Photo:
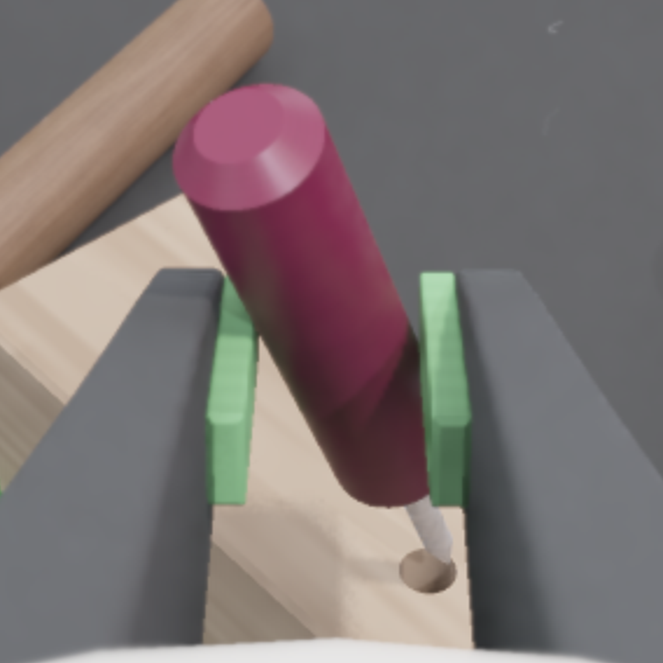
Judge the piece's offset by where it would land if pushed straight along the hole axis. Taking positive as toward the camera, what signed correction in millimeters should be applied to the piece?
-1.5 mm
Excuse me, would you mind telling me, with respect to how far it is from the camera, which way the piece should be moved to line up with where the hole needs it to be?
Farther from the camera
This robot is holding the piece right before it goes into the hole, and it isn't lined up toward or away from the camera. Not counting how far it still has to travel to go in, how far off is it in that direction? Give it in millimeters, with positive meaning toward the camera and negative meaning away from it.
+1.5 mm
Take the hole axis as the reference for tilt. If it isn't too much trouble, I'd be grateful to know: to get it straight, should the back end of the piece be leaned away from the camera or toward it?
Away
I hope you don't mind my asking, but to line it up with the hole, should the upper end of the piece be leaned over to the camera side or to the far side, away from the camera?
Far side
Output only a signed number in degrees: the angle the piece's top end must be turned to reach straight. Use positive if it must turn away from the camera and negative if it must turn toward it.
15
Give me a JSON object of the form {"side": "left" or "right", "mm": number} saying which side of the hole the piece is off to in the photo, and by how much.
{"side": "right", "mm": 1.6}
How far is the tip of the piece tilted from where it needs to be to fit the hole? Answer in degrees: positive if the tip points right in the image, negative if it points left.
+14°
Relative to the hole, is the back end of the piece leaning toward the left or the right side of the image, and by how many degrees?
Toward the left side, 14 degrees
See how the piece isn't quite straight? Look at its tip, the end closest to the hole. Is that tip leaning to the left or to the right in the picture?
Right
